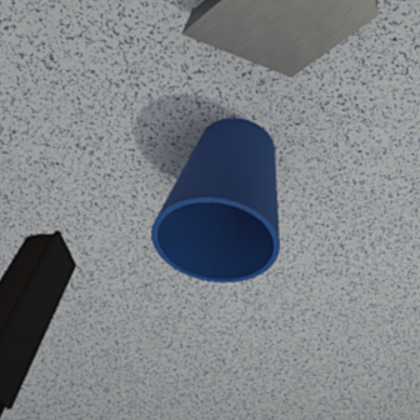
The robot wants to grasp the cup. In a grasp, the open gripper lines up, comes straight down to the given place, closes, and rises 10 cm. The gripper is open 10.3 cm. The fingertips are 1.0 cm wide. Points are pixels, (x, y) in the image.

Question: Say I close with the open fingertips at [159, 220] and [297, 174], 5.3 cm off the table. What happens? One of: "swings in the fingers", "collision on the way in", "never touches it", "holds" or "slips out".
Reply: holds
